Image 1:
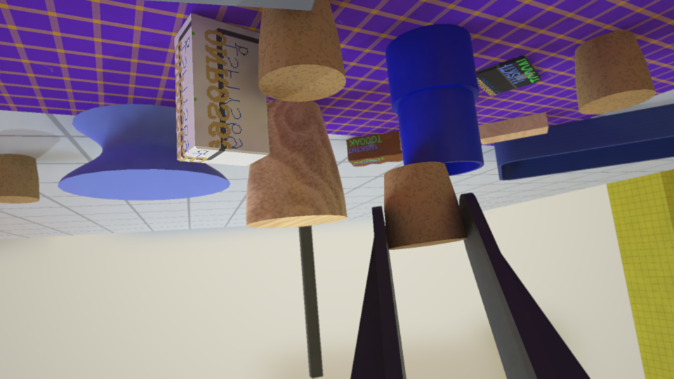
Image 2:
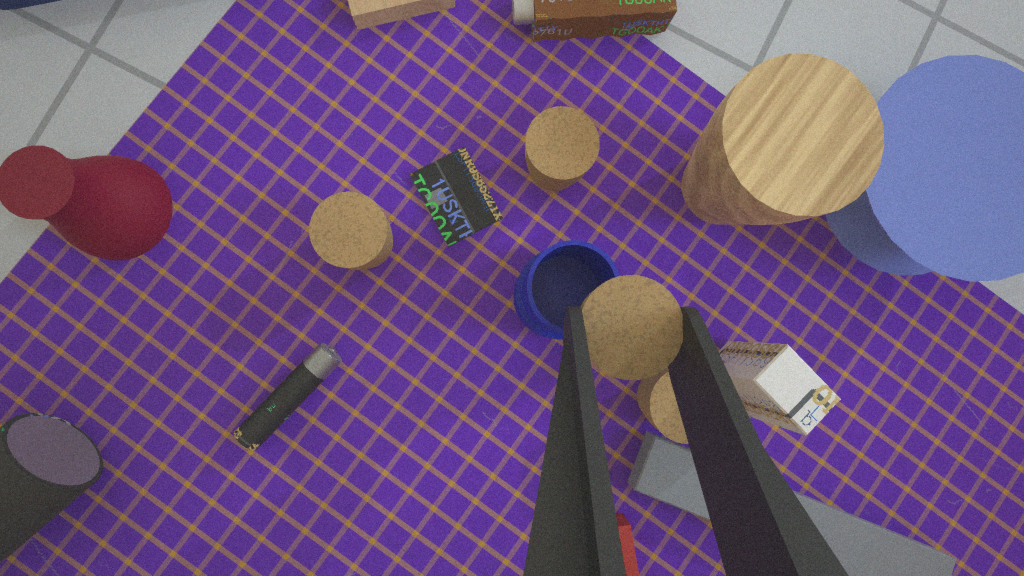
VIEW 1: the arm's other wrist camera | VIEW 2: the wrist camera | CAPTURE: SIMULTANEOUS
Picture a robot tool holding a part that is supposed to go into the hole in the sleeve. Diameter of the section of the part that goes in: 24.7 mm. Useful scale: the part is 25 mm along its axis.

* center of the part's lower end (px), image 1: [414, 170]
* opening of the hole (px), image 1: [443, 170]
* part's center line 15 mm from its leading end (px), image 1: [421, 213]
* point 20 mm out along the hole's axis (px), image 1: [451, 224]
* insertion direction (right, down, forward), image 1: [-0.09, -0.98, 0.17]
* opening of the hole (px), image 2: [574, 287]
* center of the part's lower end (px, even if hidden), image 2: [612, 325]
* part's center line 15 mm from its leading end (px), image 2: [623, 326]
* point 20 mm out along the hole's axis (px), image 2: [586, 281]
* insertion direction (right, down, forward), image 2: [-0.05, 0.07, 1.00]
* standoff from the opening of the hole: 1 mm
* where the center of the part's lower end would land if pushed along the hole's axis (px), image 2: [611, 325]
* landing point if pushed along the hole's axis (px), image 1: [413, 167]

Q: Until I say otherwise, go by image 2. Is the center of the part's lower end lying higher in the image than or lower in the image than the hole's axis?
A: lower

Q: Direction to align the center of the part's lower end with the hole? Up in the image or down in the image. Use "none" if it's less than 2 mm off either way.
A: up

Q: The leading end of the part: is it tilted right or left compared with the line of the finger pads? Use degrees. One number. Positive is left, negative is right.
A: 0

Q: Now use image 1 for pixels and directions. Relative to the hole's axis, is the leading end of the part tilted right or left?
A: left
